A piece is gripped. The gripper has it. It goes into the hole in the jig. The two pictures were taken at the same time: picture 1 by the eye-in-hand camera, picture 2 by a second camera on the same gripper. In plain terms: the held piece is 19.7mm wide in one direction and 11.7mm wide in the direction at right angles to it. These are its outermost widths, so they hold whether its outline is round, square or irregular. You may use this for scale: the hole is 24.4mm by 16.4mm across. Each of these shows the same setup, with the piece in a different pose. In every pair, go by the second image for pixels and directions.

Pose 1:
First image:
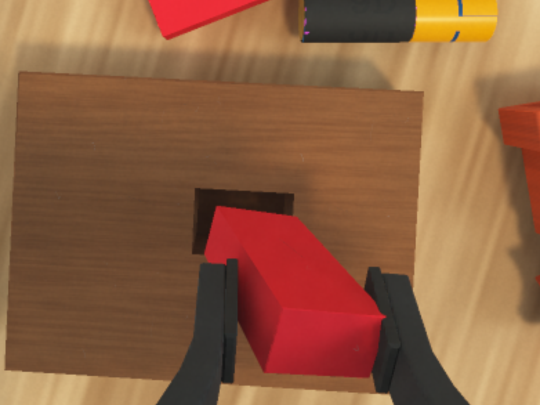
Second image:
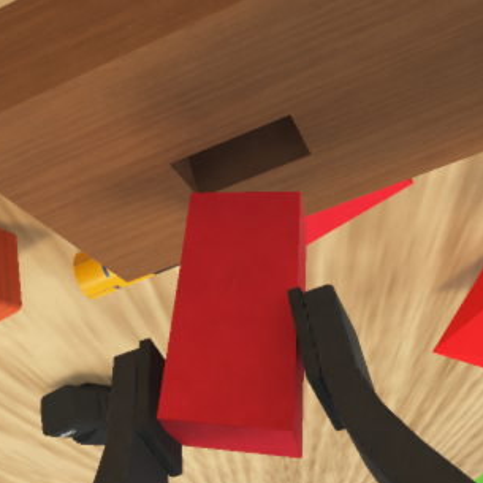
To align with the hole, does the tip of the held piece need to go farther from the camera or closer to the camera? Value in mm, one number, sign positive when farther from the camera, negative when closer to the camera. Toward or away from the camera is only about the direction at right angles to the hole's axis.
0

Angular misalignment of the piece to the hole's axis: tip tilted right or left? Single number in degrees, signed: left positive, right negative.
-18

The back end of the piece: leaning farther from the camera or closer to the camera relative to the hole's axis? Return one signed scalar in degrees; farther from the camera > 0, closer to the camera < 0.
-9

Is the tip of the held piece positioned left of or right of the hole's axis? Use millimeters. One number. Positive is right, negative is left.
-2

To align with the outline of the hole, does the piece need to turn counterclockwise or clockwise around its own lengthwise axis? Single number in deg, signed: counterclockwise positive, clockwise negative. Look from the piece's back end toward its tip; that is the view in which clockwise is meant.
10

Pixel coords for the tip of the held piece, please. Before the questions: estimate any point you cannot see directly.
(249, 209)

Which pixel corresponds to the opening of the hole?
(241, 159)

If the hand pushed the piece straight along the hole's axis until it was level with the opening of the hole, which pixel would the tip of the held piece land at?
(234, 162)

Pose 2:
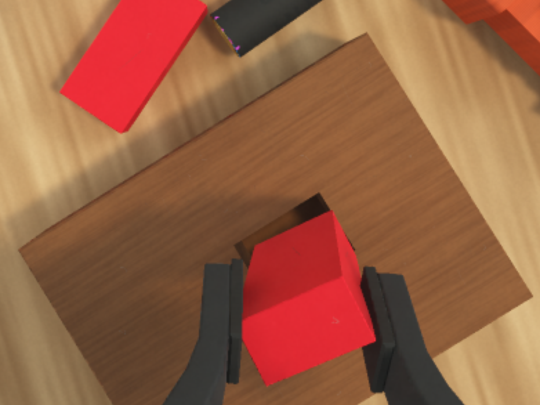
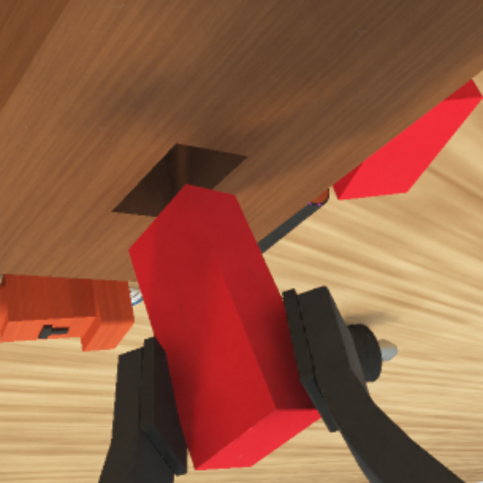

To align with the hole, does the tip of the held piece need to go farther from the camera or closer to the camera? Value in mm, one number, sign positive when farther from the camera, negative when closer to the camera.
-2

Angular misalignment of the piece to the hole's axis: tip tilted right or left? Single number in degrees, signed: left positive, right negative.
6

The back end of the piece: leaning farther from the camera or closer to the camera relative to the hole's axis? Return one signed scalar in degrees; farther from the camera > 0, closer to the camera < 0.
-7

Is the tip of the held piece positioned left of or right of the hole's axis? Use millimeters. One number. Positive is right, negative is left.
-1

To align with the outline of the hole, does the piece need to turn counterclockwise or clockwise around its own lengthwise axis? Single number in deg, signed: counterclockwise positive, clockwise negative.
5

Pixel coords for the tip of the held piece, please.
(180, 222)

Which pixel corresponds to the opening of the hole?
(177, 184)

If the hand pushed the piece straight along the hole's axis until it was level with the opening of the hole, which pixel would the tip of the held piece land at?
(172, 190)
